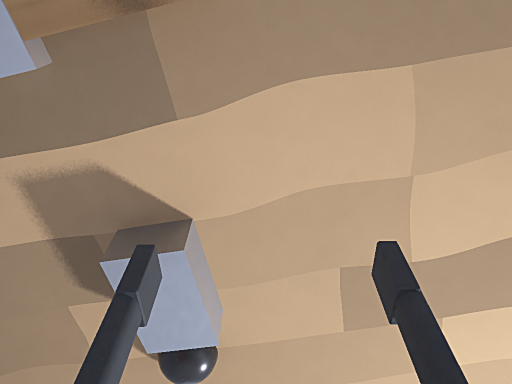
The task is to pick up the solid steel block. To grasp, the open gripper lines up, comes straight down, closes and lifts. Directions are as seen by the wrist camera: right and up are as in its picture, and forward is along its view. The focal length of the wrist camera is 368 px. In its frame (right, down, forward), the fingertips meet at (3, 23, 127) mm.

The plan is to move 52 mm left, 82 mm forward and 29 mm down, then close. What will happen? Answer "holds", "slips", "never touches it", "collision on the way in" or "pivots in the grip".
holds

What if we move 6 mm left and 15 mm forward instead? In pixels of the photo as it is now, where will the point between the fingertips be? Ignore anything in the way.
(248, 252)

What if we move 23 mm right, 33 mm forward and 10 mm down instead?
(317, 269)

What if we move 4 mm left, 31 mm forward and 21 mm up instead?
(253, 198)

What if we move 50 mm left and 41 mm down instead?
(120, 379)
